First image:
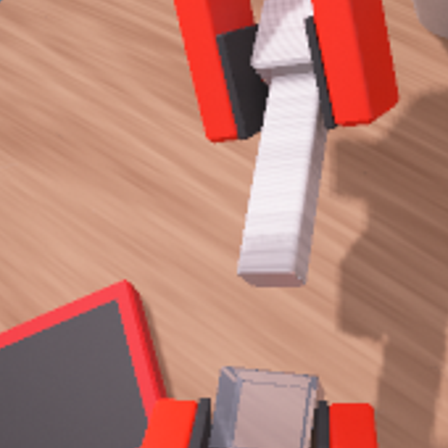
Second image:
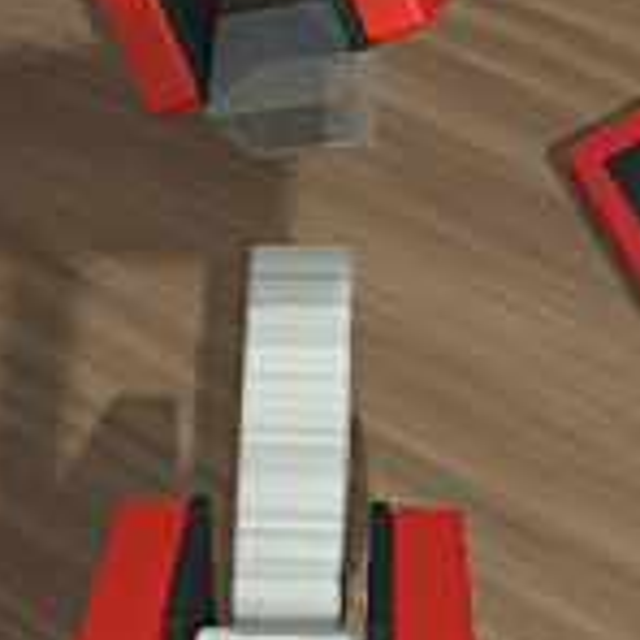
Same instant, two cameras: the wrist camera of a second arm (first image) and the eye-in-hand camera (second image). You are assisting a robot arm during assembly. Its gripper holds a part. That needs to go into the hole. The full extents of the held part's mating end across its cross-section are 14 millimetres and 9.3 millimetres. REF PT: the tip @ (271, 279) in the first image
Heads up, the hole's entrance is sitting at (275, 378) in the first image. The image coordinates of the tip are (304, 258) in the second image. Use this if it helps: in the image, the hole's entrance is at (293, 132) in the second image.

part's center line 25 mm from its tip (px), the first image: (287, 178)
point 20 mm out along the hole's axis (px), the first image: (287, 290)
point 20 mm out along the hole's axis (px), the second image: (286, 257)
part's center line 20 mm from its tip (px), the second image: (297, 397)
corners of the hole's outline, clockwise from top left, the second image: (230, 122), (331, 107), (354, 142), (258, 155)
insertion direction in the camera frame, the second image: [0.03, -0.97, 0.25]
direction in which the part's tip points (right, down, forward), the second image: [0.03, -0.97, 0.25]
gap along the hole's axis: 21.5 mm
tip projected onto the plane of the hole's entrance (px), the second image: (311, 121)
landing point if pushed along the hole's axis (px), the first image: (256, 374)

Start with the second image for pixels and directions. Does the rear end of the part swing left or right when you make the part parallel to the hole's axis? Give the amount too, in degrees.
0.0°

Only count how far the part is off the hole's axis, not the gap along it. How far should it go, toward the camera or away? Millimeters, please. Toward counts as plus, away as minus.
-3.5 mm

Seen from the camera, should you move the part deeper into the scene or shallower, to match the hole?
Deeper

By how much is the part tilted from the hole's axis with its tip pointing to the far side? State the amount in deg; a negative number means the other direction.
0.0

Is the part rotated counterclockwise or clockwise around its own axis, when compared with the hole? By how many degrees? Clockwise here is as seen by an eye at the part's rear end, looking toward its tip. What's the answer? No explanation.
14.9° clockwise

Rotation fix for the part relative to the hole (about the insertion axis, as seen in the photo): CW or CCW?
CCW

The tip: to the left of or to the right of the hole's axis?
right

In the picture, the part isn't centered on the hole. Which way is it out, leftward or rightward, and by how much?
Rightward, 2.5 mm

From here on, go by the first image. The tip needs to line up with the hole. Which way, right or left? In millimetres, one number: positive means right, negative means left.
4.0

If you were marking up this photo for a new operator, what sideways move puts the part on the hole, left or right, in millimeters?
Right, 4.0 mm
